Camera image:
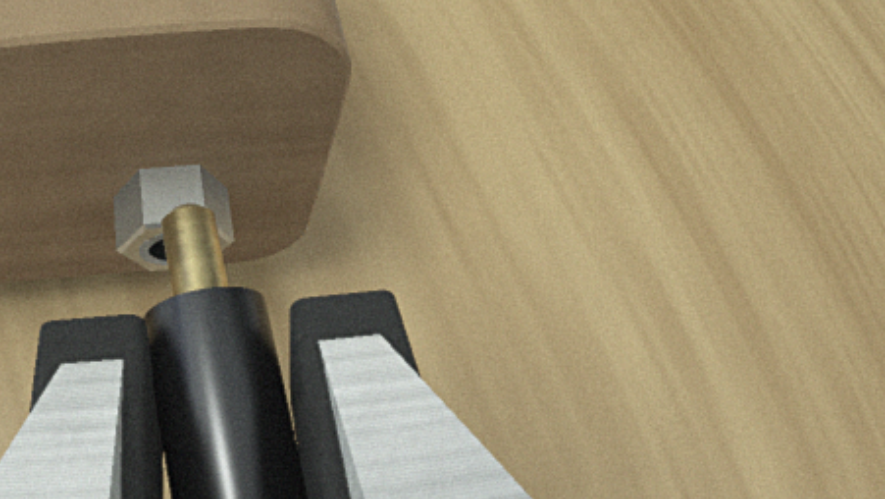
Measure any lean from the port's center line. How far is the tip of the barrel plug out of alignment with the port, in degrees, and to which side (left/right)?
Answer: 4 degrees, left

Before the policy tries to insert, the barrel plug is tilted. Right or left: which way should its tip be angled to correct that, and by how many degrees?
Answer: Right, 4 degrees

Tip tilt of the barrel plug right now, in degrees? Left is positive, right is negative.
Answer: +4°

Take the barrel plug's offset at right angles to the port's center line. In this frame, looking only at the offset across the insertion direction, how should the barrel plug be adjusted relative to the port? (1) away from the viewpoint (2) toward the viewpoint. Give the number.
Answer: 1

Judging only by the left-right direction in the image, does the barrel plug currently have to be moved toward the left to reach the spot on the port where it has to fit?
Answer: Yes

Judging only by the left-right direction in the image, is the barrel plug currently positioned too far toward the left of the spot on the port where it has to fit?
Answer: No

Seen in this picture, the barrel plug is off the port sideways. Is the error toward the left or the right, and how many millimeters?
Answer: Toward the right, 1.5 mm
